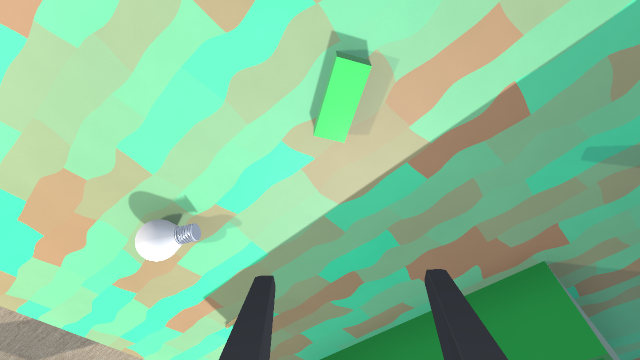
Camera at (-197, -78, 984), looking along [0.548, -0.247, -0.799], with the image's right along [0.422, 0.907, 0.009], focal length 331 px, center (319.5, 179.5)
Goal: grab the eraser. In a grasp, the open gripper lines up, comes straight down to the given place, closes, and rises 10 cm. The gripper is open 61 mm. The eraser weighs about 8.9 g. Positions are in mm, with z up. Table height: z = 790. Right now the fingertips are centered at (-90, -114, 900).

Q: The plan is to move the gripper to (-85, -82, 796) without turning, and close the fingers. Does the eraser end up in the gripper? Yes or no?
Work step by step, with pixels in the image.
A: Open fingertips: (337, 134) and (432, 130)
Their height above the table: 6 mm
Way in: a finger hits the eraser at (328, 139).
Answer: No
